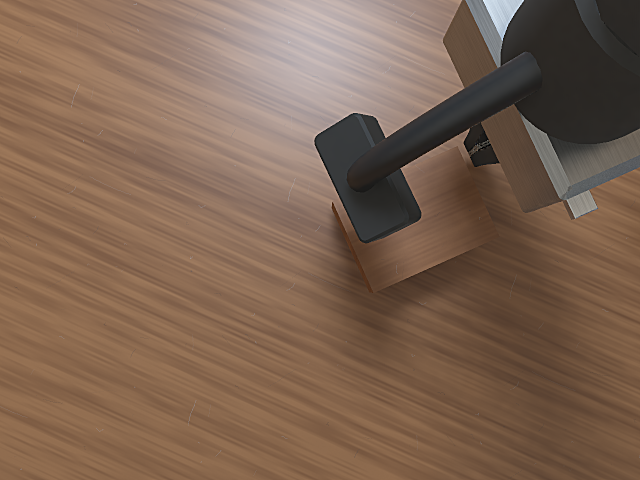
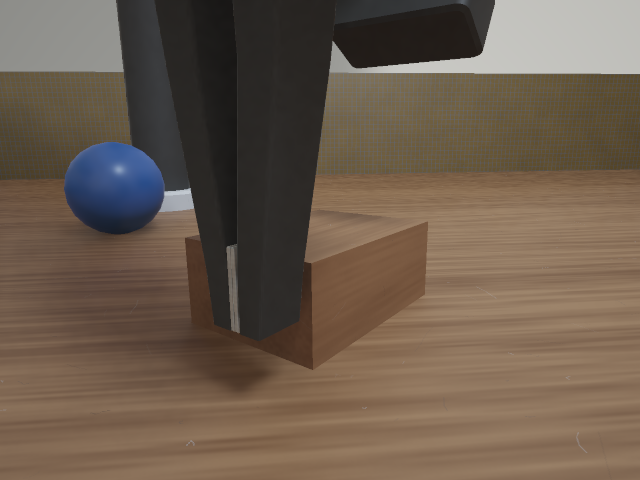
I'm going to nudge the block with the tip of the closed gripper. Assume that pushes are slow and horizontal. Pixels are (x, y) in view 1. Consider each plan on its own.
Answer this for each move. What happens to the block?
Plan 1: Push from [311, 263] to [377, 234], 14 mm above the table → It slides along with almost no turn.
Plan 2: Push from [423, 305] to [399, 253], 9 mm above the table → It slides, and turns clockwise by about 10° (seen from above).
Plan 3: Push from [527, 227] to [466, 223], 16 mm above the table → It slides along with almost no turn.
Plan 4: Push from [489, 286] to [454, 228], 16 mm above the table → It slides, and turns counterclockwise by about 20° (seen from above).
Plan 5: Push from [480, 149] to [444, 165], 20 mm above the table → It slides, and turns counterclockwise by about 5° (seen from above).
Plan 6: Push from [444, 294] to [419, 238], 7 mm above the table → It slides along with almost no turn.
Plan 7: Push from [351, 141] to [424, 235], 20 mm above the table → It slides along with almost no turn.
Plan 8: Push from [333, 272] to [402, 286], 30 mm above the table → It slides, and turns counterclockwise by about 25° (seen from above).
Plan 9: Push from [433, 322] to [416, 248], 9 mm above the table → It slides along with almost no turn.
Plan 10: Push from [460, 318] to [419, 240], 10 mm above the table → It slides along with almost no turn.
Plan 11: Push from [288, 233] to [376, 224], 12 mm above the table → It slides along with almost no turn.
